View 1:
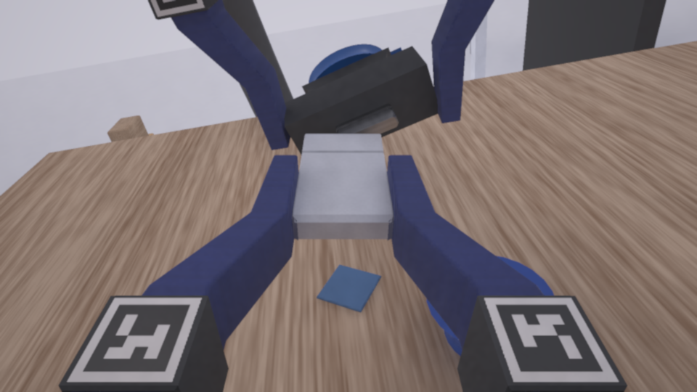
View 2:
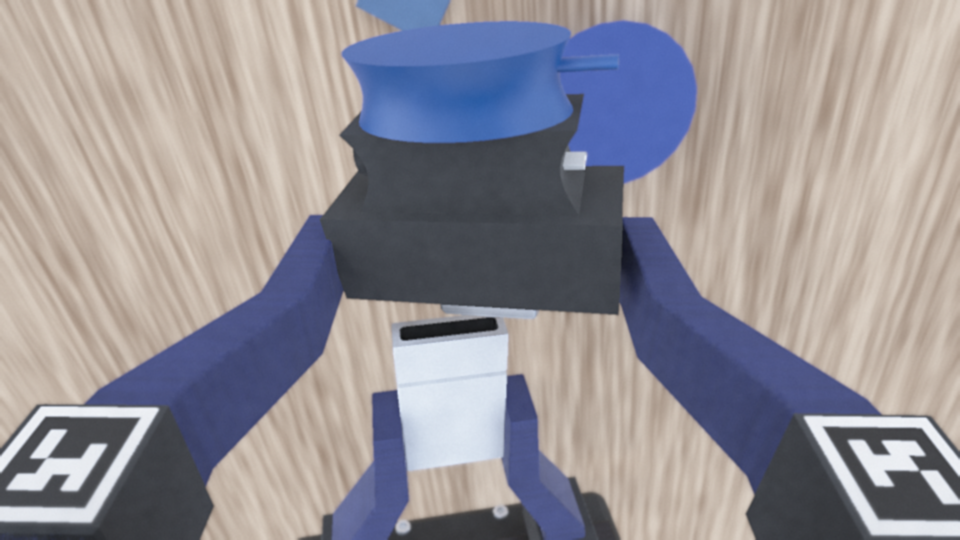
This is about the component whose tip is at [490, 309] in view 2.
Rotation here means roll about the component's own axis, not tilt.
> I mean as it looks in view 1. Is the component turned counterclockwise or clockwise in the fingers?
Counterclockwise
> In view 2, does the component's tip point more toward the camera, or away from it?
Away
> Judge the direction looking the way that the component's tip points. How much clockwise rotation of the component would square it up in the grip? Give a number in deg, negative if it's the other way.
-12
